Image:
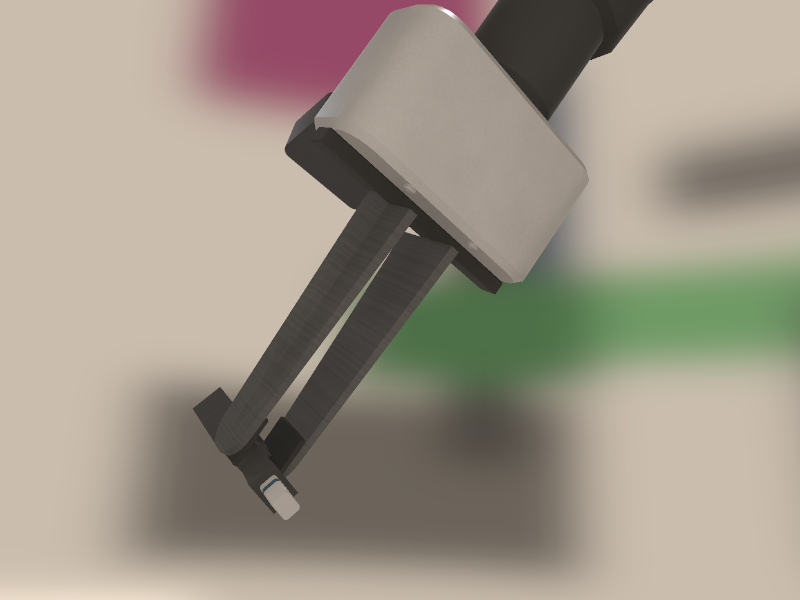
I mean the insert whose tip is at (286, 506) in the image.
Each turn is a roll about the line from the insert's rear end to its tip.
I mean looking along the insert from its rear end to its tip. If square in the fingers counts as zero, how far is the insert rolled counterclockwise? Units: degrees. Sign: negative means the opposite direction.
19
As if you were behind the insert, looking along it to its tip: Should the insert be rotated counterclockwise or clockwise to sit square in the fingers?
clockwise
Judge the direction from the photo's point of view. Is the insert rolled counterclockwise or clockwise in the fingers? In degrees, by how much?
clockwise, 19 degrees
